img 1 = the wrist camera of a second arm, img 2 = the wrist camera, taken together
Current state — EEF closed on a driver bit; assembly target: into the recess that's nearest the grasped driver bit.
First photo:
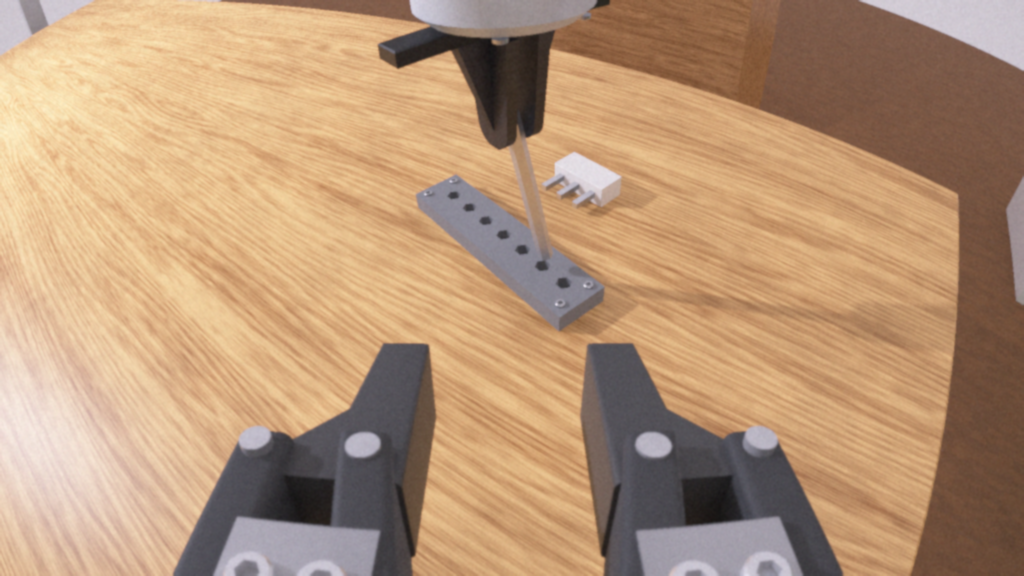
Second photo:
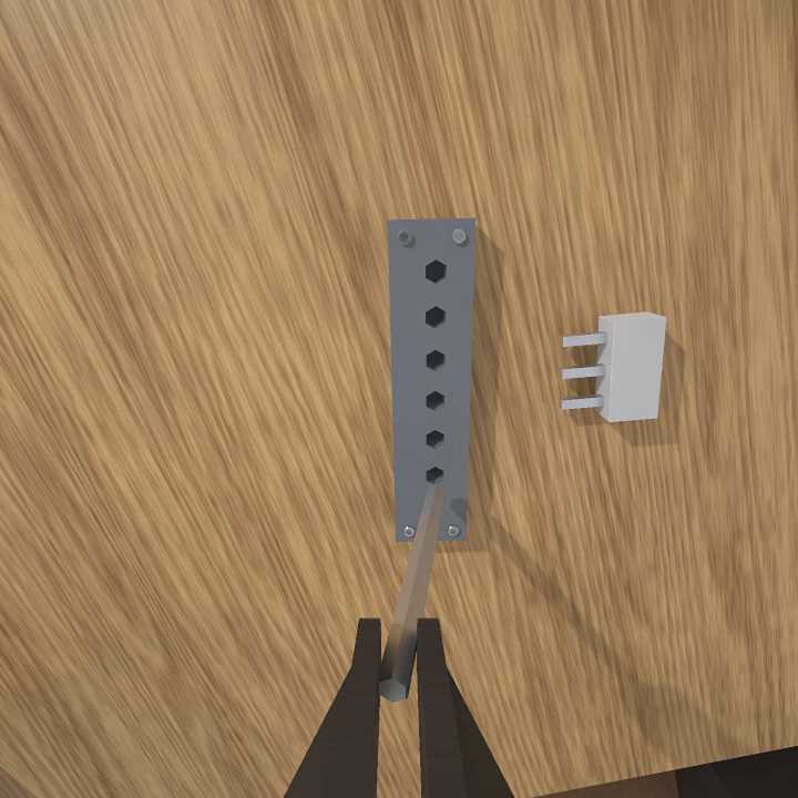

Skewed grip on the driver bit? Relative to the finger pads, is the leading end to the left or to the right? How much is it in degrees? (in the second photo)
Right, 11 degrees

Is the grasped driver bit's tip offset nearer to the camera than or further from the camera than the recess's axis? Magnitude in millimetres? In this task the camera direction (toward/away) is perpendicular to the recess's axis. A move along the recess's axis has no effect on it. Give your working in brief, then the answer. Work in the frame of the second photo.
The second photo: leading end at (436, 492), recess at (435, 475)
The first photo: leading end at (545, 255), recess at (542, 265)
Let g be the gap along the axis, d the offset away from the second photo's camera, and s the offset to the right in the second photo
s ≈ -0.3 mm
In the second photo it looks 5.9 mm out along the axis: 0.47 g + 0.88 d = 5.9
In the first photo it looks 4.8 mm out along the axis: 0.72 g - 0.46 d + 0.52 s = 4.8
Solving: g = 8.3 mm, d = 2.3 mm
Answer: Further, 2.3 mm

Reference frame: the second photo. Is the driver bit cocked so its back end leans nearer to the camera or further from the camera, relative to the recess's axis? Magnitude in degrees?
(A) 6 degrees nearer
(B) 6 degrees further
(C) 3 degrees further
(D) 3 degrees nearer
D

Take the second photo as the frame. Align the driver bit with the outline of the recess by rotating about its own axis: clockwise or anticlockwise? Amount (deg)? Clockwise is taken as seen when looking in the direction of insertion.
Anticlockwise, 1 degree

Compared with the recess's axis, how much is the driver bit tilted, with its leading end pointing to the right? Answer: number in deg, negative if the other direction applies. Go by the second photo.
10

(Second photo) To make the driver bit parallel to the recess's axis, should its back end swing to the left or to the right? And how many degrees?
Right, 10 degrees
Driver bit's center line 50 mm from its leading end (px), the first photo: (525, 176)
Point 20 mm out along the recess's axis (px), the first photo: (542, 234)
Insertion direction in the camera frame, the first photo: [0.05, 0.68, 0.73]
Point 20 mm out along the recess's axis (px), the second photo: (439, 503)
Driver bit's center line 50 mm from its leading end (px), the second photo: (416, 580)
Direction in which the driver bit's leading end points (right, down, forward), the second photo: [0.19, -0.29, 0.94]
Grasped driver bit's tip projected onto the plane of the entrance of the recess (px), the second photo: (435, 481)
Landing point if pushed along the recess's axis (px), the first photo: (545, 268)

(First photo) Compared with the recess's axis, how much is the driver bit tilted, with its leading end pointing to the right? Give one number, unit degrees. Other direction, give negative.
9

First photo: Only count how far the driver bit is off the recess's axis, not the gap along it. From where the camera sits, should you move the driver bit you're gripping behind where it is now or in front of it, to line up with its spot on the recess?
Behind
